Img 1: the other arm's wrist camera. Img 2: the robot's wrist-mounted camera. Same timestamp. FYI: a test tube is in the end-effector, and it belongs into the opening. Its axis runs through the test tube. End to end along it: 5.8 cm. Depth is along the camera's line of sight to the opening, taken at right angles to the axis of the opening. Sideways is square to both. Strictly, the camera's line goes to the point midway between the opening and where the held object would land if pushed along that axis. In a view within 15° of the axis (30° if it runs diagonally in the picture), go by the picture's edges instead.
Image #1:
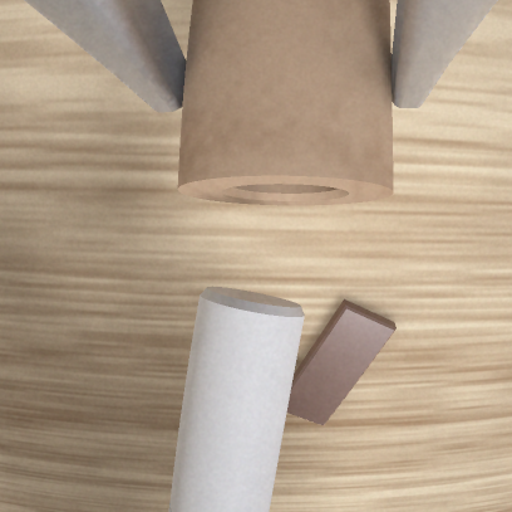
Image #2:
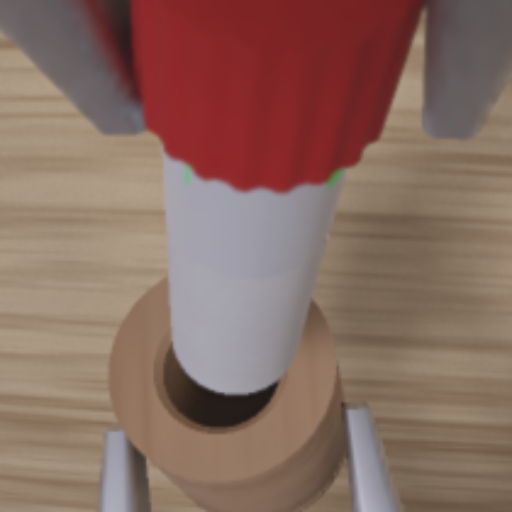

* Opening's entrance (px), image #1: (285, 193)
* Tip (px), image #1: (253, 296)
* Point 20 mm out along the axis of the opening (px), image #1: (285, 358)
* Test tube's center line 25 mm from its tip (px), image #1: (222, 486)
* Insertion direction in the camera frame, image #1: [0.00, -0.99, 0.10]
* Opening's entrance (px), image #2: (220, 367)
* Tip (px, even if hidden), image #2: (235, 336)
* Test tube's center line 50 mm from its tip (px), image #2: (272, 26)
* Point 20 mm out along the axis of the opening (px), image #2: (185, 302)
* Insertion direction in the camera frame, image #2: [-0.01, 0.33, 0.95]
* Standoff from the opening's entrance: 12.4 mm
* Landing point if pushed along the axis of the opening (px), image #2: (252, 373)
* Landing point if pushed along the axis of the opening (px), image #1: (255, 192)
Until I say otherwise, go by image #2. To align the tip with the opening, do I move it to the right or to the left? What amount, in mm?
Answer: Left, 2.9 mm
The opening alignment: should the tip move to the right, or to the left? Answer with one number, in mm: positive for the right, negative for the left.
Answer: -2.9
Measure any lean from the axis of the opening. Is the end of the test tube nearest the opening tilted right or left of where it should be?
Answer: left
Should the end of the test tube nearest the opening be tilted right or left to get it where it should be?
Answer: right
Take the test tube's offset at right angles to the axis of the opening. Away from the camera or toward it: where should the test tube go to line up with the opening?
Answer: Away from it
